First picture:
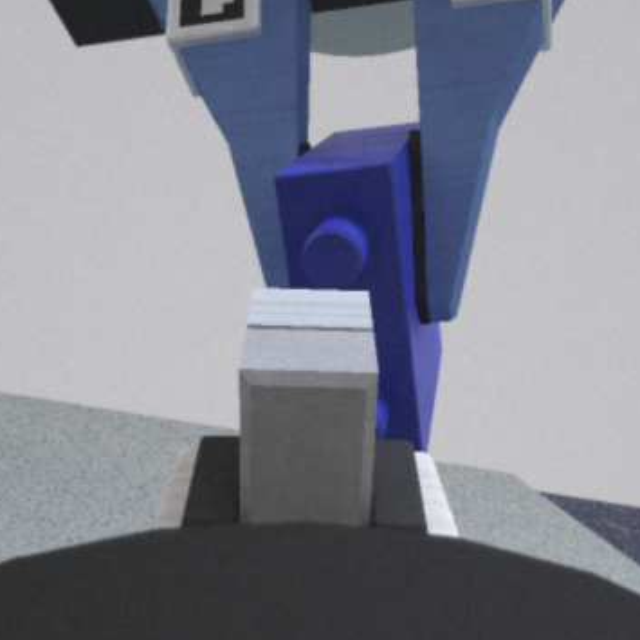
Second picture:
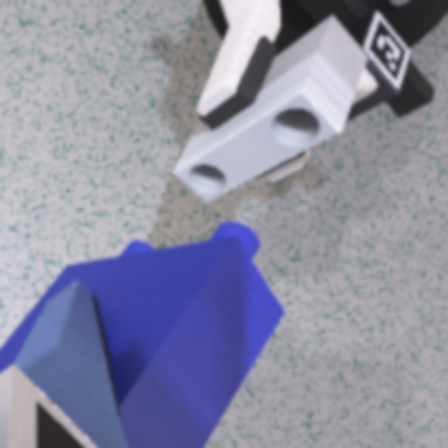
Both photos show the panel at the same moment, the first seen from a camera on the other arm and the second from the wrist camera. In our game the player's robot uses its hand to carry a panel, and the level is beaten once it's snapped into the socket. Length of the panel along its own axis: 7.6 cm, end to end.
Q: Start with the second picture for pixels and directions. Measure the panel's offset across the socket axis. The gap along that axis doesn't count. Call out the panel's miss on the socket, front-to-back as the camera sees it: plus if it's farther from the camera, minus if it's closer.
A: -2.6 mm

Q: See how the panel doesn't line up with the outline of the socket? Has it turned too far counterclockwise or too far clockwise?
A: clockwise

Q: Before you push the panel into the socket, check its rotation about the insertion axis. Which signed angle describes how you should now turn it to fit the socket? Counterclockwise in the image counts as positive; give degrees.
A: +10°

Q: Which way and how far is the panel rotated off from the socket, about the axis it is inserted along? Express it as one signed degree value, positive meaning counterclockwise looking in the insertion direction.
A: -10°

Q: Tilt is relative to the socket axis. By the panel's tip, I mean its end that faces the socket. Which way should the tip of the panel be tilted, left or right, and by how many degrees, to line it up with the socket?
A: Left, 10 degrees

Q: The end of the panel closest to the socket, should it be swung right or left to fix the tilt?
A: It should be swung left.

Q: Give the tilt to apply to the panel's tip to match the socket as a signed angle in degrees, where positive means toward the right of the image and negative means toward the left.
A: -10°

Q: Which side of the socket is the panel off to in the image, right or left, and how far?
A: Left, 3.8 mm

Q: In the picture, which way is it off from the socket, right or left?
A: left

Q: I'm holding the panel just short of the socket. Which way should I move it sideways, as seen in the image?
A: Right.
